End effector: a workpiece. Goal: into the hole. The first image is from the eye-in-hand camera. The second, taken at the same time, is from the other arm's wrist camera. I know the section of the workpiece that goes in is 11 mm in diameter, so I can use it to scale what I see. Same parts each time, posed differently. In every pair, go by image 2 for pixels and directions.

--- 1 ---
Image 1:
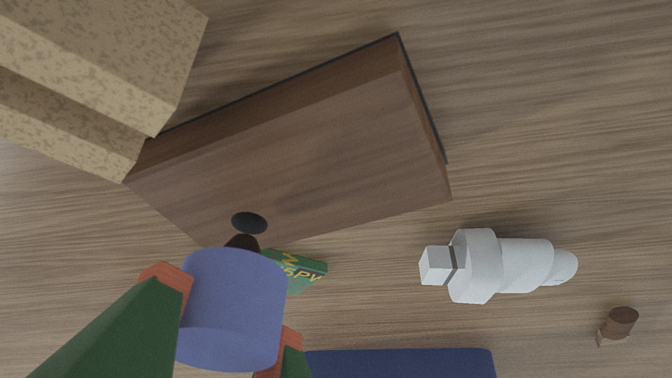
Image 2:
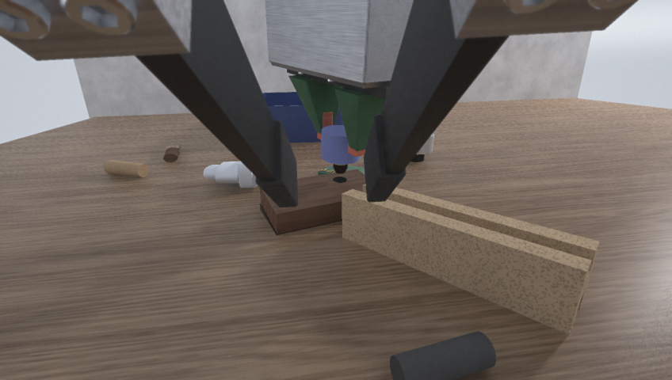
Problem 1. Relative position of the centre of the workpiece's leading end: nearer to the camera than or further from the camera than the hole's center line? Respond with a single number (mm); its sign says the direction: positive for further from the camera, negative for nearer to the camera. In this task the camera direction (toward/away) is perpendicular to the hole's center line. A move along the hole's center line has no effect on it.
0.0
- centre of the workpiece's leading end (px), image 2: (340, 172)
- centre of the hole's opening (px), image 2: (339, 179)

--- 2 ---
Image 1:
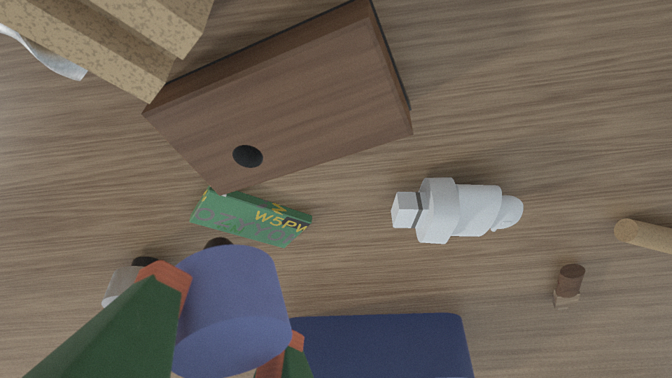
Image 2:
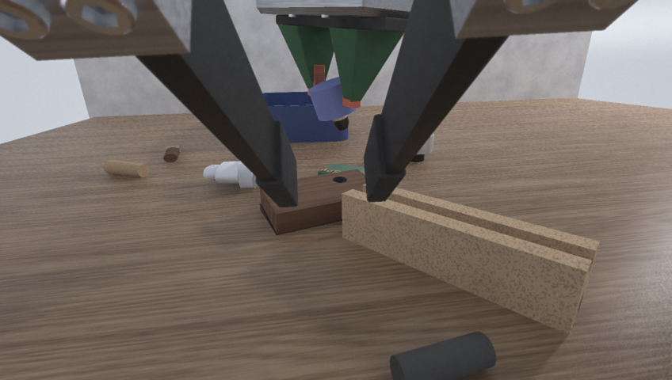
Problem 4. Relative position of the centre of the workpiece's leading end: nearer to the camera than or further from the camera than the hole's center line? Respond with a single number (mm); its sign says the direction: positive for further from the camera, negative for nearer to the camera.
-1.5
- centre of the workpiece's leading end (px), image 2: (343, 128)
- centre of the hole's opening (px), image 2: (339, 179)

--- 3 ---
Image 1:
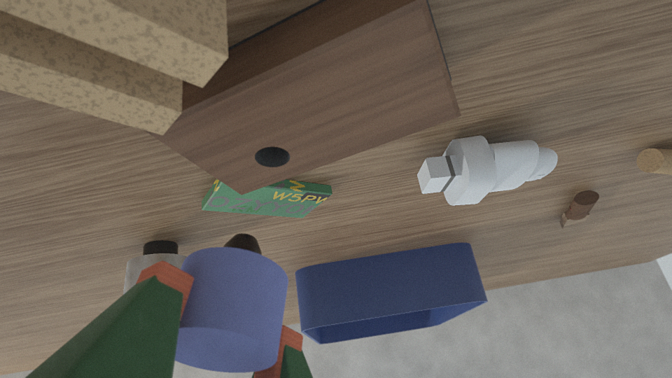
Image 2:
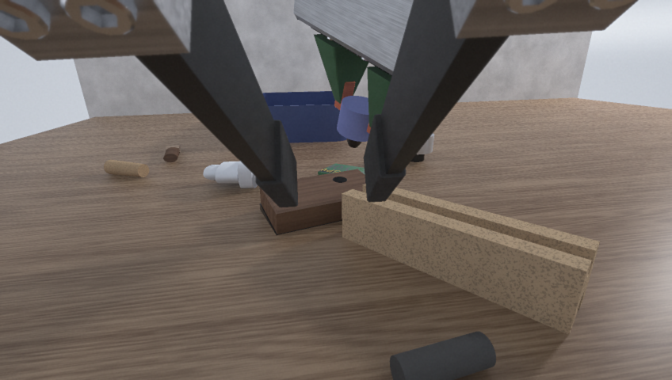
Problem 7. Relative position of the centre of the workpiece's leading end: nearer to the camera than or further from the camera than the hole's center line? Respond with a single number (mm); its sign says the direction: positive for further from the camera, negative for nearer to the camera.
+3.8
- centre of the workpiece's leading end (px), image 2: (353, 145)
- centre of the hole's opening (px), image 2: (339, 179)

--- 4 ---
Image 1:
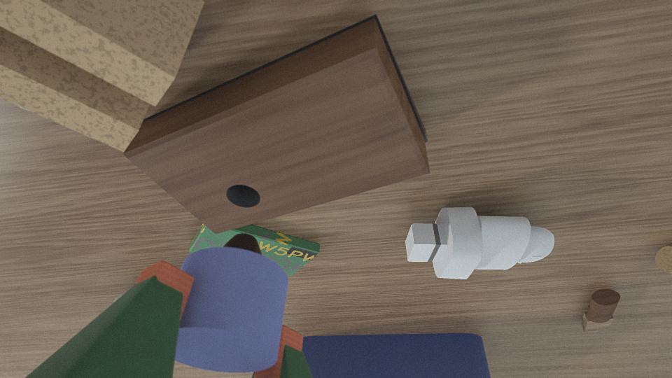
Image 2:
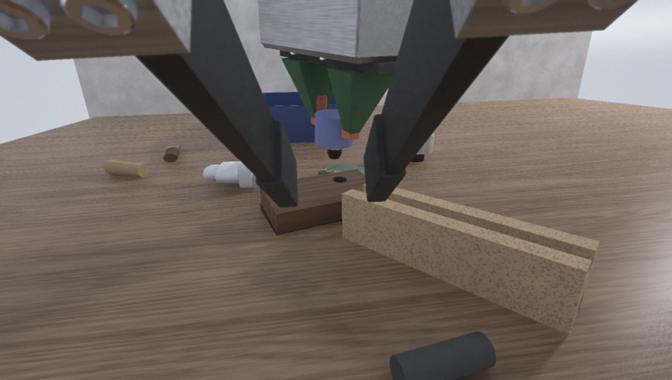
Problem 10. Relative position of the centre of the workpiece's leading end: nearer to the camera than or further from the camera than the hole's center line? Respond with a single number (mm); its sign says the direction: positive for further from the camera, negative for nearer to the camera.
-1.4
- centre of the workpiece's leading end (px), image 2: (334, 157)
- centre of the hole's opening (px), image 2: (339, 179)

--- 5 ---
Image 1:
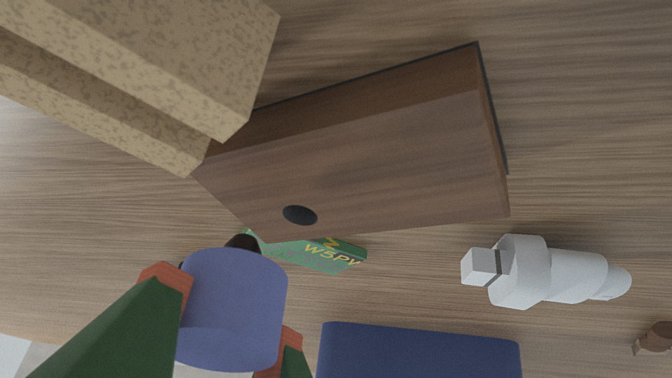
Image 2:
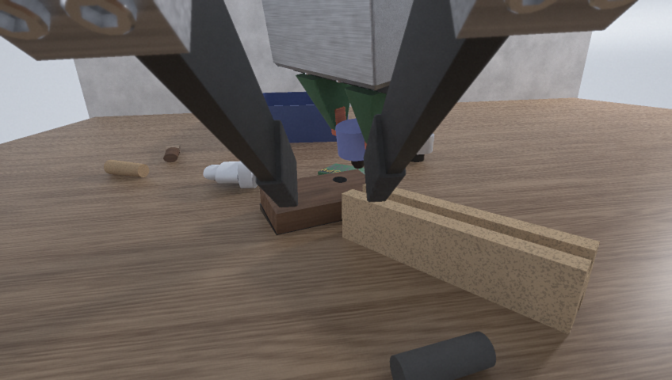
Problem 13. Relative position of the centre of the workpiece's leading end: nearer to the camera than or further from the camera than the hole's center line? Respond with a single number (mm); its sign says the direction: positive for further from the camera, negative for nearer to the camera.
-0.2
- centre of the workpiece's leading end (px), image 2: (358, 166)
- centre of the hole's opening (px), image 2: (339, 179)

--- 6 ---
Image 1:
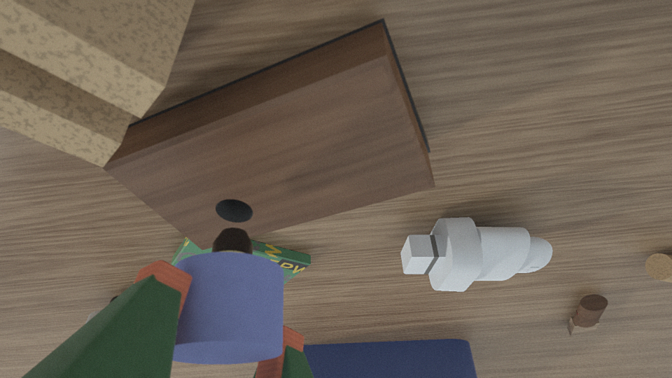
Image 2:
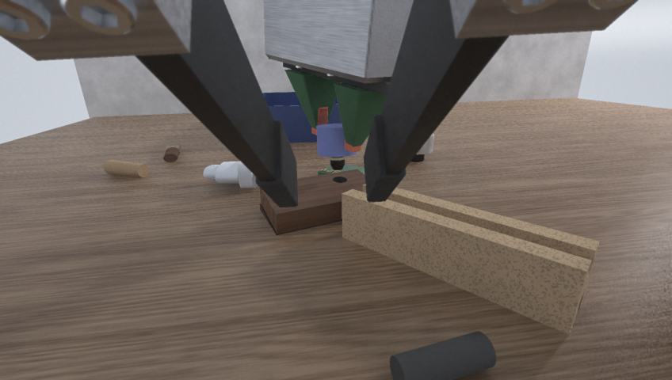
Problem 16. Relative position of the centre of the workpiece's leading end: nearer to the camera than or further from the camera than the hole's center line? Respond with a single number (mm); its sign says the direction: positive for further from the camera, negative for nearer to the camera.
-1.2
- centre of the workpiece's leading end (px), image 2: (337, 169)
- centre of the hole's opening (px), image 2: (339, 179)
